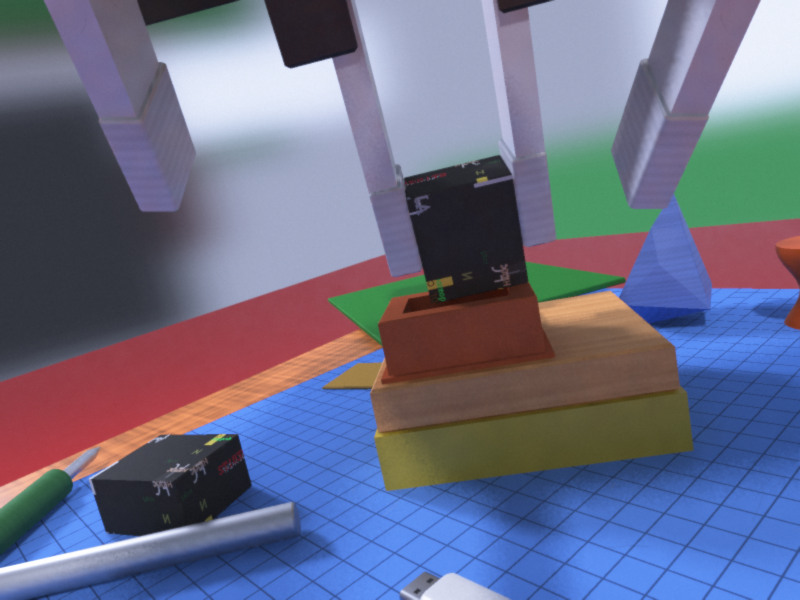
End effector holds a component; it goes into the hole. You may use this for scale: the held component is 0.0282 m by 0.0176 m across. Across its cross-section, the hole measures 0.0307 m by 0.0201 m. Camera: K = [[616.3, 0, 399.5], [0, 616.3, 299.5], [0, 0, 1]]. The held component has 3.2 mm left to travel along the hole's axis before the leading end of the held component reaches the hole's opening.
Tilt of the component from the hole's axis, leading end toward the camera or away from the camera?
away
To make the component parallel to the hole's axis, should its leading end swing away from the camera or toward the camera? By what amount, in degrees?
toward, 18°
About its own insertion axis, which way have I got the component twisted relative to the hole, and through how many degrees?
Counterclockwise, through 4 degrees.
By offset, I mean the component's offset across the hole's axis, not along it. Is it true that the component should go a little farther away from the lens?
No
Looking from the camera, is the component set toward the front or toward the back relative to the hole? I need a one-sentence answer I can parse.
It is set toward the back.
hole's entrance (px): [456, 296]
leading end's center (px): [475, 280]
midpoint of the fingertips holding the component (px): [468, 244]
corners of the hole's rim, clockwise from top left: [408, 298], [506, 281], [511, 294], [402, 313]
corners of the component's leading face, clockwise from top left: [428, 277], [515, 258], [526, 283], [433, 303]
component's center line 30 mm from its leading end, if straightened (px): [457, 179]
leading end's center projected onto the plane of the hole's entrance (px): [477, 290]
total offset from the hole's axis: 8 mm
